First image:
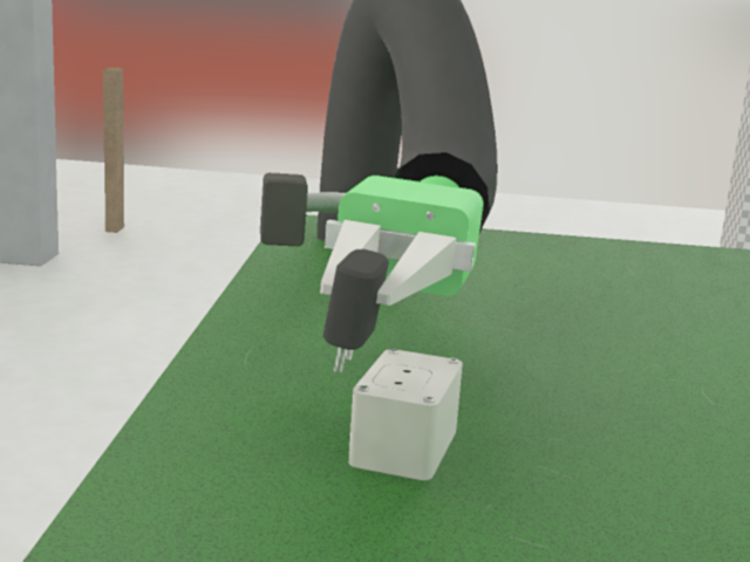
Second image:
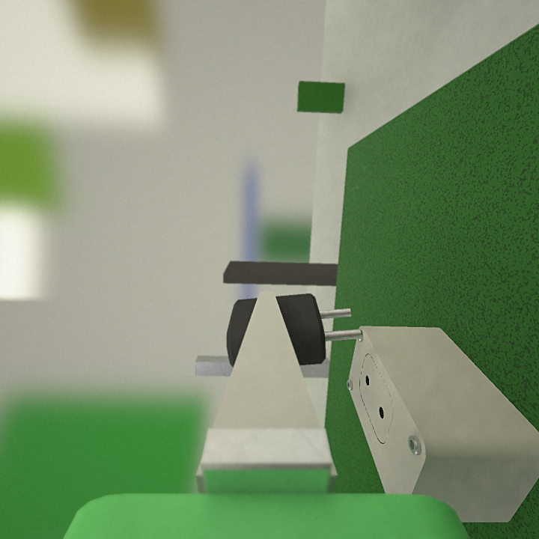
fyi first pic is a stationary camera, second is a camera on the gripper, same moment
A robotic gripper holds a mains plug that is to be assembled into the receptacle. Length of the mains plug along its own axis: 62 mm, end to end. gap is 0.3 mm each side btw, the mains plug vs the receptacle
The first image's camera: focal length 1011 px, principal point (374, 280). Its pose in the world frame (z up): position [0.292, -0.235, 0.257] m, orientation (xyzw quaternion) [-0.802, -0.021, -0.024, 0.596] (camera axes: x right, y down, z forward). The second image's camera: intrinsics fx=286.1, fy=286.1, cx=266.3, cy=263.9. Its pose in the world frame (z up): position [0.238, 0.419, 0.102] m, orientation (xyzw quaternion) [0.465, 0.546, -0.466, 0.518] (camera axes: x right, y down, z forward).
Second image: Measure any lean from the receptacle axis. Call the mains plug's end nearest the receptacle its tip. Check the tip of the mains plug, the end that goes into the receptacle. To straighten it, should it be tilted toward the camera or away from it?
Away from it
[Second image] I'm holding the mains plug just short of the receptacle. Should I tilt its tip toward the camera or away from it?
Away from the camera.
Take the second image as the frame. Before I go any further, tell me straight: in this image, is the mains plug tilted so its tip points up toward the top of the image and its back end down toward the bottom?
Yes
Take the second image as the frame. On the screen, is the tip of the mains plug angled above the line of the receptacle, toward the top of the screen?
Yes
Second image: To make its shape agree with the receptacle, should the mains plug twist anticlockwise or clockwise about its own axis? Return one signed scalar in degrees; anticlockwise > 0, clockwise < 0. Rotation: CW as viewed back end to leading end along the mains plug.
-2
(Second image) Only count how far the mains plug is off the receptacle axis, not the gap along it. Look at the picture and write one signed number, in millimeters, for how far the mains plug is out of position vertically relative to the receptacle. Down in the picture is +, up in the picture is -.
-34.3 mm
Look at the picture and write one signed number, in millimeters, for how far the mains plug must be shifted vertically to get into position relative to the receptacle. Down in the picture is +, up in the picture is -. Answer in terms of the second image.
+34.3 mm
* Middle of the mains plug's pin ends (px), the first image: (342, 365)
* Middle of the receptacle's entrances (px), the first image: (402, 377)
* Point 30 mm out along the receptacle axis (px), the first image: (406, 326)
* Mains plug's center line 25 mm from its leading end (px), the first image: (351, 324)
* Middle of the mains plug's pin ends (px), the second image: (355, 322)
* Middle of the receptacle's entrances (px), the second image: (374, 395)
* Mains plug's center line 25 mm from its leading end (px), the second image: (305, 326)
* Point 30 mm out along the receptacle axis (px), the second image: (312, 394)
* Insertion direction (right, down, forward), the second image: [1.00, 0.03, 0.03]
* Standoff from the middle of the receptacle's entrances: 8.5 mm
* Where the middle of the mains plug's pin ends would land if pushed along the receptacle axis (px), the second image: (372, 322)
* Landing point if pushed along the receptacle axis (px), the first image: (341, 379)
